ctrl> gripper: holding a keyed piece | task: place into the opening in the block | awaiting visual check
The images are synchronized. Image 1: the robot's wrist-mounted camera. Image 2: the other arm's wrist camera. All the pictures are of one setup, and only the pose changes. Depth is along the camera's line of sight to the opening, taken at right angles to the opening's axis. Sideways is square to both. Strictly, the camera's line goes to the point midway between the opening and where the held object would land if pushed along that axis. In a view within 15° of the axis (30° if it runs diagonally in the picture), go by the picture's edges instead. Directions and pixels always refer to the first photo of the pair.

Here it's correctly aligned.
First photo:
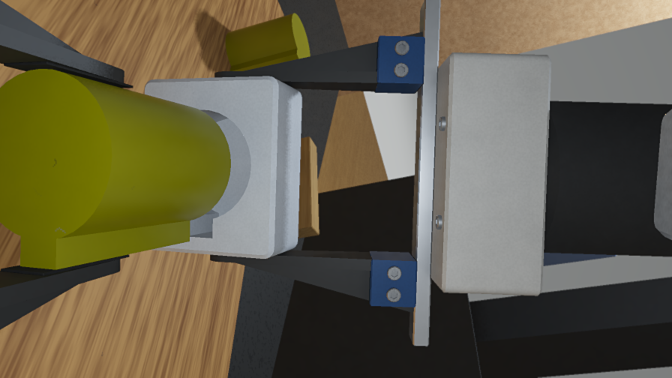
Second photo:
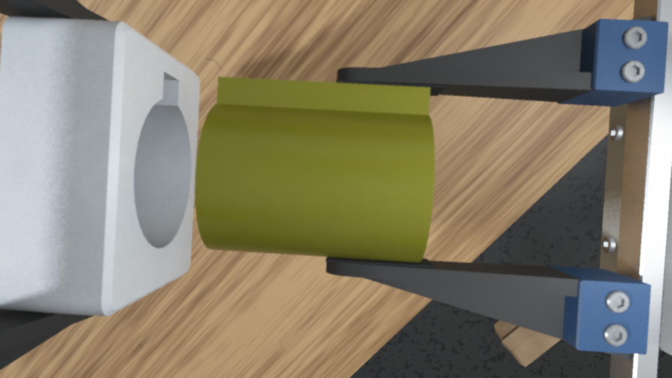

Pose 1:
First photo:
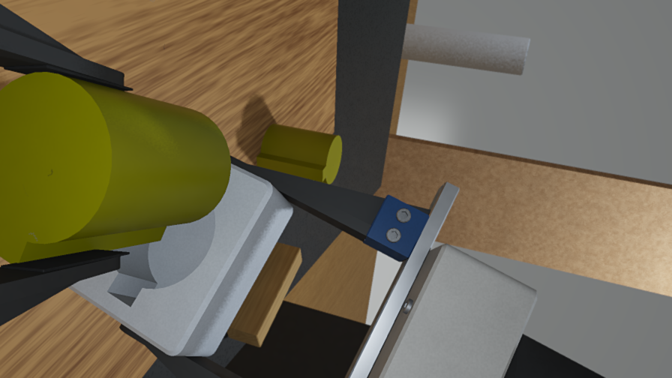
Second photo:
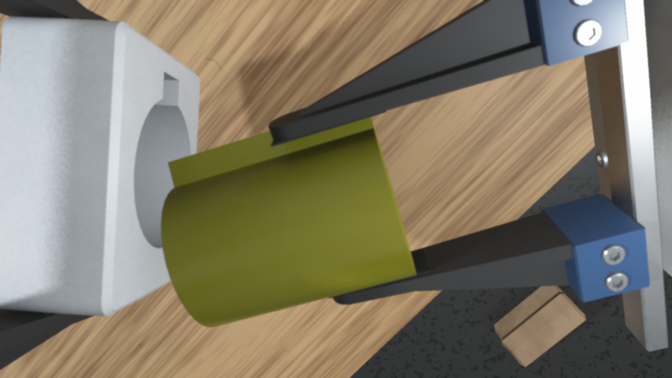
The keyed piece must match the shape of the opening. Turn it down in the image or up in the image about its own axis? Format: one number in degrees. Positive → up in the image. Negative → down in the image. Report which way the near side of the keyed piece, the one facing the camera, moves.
+3
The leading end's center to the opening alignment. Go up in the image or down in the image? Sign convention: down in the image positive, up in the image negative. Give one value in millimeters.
+21
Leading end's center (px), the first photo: x=178, y=165
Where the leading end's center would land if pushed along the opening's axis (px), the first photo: x=192, y=176

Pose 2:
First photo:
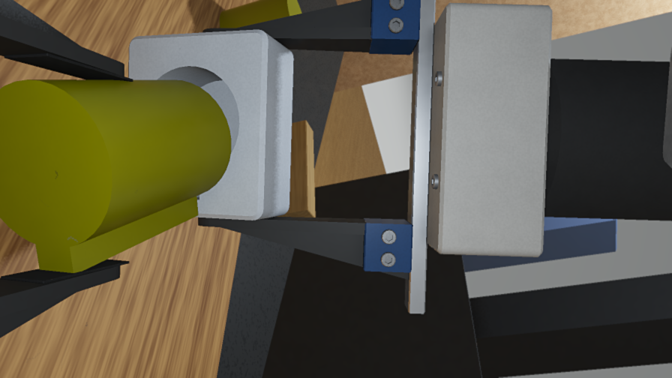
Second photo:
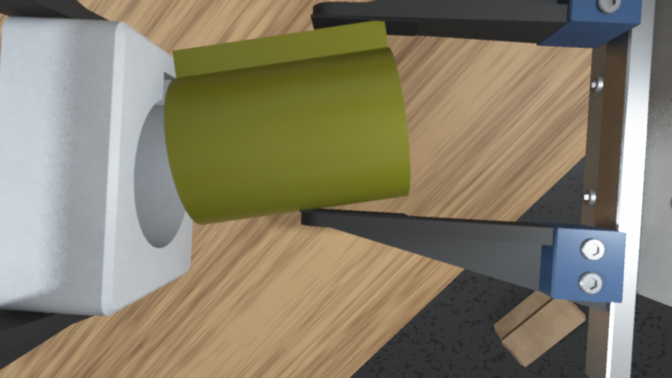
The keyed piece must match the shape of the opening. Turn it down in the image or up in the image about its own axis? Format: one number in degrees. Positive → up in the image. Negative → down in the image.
0
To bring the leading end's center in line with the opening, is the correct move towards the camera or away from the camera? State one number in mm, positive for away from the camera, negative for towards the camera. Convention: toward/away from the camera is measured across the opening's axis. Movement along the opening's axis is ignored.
+2
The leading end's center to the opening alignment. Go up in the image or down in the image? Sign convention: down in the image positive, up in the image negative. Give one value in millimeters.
-6
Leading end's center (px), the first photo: x=178, y=139
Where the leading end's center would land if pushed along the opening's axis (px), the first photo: x=190, y=141

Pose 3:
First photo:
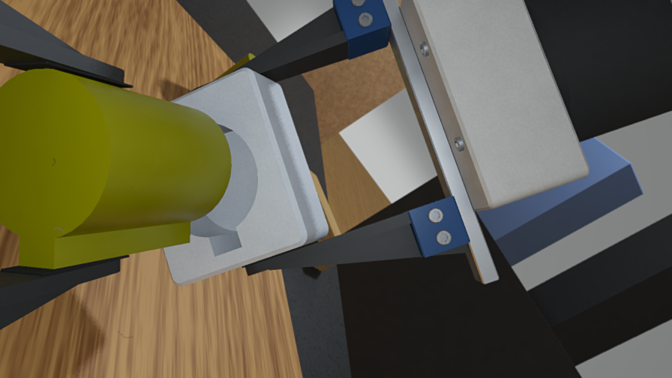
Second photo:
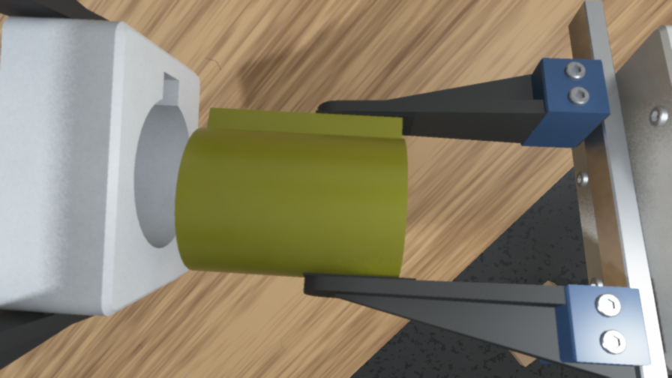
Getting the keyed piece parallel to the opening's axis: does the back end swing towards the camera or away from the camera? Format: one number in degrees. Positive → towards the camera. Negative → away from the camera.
0
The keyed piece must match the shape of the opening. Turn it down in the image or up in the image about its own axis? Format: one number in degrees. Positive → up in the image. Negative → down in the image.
+22
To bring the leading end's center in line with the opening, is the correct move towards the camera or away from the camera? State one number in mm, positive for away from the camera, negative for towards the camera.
-5
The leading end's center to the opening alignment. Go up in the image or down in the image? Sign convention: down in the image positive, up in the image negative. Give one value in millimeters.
+5
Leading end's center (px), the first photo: x=179, y=164
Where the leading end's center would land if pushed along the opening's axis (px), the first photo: x=193, y=165

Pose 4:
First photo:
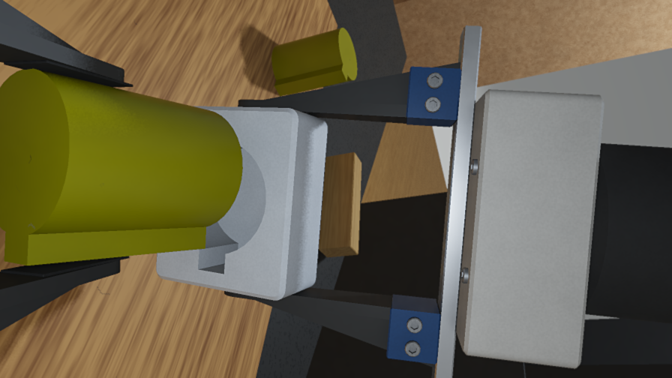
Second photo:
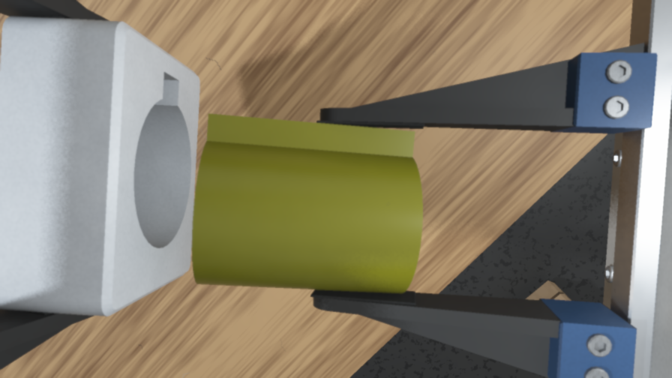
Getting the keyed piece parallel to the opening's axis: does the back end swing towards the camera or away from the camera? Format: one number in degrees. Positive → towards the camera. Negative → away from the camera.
+8
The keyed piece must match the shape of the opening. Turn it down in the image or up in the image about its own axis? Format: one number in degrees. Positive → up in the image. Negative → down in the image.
-3
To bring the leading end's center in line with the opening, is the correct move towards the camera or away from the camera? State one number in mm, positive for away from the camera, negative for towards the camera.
0
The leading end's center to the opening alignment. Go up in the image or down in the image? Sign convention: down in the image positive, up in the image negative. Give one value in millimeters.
+9
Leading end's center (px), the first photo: x=197, y=168
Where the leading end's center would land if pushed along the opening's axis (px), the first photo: x=217, y=170
